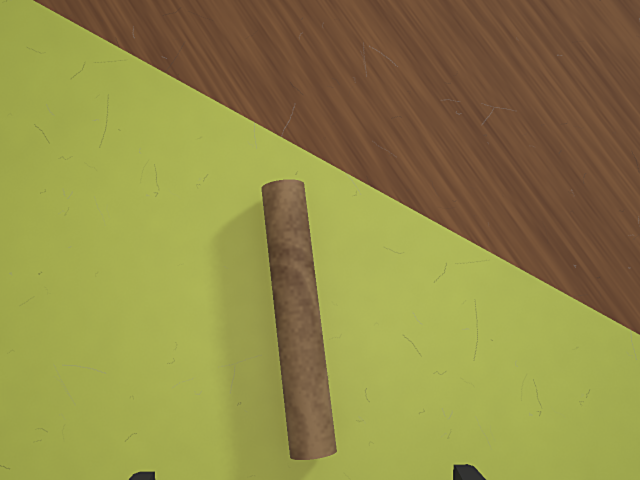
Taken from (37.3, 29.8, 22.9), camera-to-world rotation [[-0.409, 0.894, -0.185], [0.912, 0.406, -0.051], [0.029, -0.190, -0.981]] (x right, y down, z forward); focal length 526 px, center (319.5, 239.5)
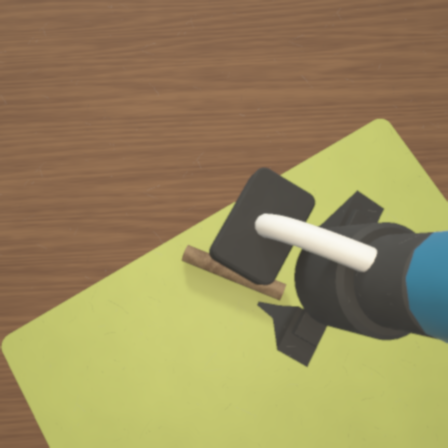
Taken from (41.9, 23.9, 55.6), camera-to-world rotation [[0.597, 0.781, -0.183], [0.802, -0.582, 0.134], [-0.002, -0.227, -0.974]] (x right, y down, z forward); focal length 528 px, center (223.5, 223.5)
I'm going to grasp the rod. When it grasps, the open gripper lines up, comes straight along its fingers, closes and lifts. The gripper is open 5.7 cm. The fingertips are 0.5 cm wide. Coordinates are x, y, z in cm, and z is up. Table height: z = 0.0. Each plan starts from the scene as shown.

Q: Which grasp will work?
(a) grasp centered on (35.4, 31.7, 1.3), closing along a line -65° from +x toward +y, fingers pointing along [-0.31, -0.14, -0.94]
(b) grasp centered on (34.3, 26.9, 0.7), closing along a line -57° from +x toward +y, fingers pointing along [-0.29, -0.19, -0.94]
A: (b)

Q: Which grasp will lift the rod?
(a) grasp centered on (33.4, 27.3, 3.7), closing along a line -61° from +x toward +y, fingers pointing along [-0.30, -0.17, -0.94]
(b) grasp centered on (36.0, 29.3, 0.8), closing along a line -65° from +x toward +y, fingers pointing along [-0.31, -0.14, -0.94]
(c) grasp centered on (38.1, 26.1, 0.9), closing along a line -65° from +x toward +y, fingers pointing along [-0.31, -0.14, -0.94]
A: (b)

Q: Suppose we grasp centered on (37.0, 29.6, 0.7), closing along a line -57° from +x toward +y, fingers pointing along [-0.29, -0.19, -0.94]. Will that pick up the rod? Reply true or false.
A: true

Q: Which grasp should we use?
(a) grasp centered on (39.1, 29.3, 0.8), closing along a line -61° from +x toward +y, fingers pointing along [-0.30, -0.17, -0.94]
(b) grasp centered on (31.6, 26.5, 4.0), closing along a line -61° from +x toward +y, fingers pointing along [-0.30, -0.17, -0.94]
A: (a)

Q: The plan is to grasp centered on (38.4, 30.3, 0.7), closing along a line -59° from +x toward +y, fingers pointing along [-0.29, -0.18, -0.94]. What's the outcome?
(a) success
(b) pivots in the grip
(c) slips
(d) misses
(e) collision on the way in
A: a

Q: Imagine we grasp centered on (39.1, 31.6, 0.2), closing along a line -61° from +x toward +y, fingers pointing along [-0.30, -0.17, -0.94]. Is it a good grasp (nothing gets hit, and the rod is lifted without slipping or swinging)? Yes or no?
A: Yes
